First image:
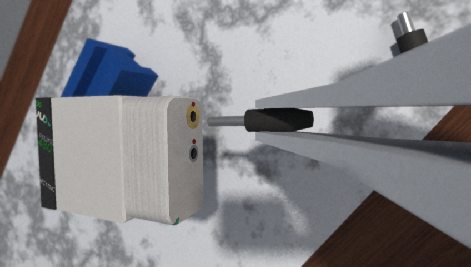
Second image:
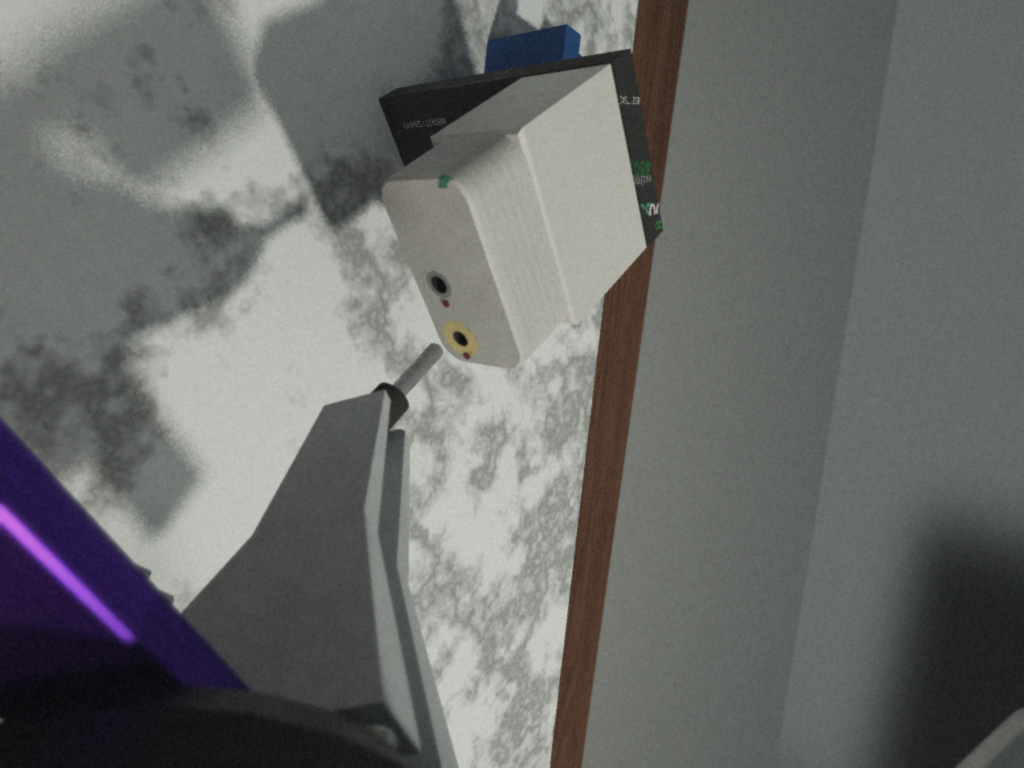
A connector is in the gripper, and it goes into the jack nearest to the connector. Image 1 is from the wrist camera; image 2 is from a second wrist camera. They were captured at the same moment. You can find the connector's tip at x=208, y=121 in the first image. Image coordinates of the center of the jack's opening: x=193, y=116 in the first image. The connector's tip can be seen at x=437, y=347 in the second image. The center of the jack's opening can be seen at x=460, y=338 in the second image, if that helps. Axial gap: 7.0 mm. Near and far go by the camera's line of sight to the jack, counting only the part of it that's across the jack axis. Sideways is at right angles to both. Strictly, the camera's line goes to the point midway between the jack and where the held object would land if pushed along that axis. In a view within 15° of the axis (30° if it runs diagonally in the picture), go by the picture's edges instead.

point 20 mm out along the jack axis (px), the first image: x=237, y=116
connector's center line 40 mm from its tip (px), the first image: x=307, y=119
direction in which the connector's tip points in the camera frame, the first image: [-0.87, 0.00, 0.49]
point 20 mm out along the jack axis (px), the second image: x=408, y=388
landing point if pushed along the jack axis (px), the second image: x=455, y=331
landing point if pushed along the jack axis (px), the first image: x=194, y=121
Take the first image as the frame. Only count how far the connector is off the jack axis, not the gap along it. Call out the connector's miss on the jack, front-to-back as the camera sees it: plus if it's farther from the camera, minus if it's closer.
+0.9 mm
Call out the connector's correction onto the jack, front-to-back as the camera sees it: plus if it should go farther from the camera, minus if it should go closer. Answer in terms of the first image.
-0.9 mm
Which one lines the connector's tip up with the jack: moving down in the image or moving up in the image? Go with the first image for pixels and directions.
up
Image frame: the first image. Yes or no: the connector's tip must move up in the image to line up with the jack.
yes
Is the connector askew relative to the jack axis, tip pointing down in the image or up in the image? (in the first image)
down
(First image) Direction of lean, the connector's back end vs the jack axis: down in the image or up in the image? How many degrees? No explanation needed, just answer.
up, 2 degrees
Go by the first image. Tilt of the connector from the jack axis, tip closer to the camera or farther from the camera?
farther
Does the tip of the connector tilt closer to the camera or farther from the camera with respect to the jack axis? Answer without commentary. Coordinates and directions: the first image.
farther
